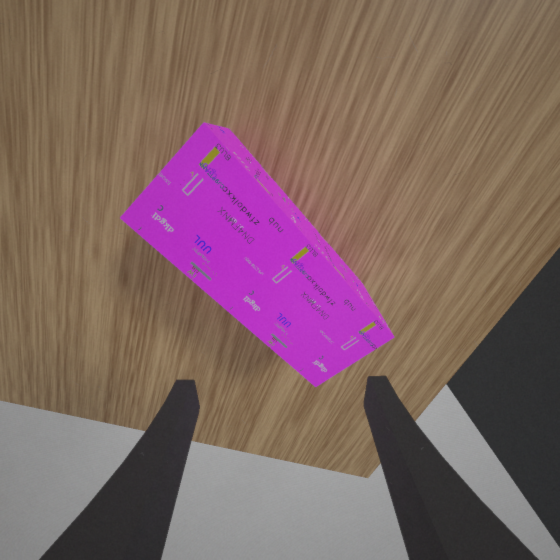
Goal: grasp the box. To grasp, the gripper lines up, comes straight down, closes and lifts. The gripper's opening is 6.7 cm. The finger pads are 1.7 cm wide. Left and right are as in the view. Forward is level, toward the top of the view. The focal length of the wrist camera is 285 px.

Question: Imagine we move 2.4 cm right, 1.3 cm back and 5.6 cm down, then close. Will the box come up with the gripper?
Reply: No.

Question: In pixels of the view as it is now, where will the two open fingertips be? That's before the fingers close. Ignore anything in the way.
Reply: (264, 334) and (376, 332)
